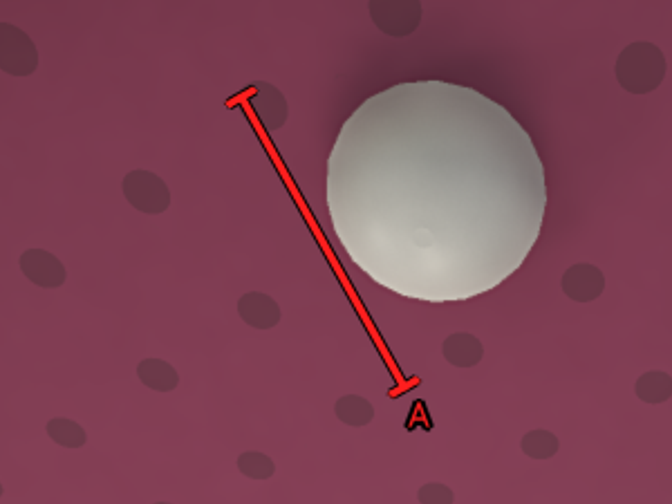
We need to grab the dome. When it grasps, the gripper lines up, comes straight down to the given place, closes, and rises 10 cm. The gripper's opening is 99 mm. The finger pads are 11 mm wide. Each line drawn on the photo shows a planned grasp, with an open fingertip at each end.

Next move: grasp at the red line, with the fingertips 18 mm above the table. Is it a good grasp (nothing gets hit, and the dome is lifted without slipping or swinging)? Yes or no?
No
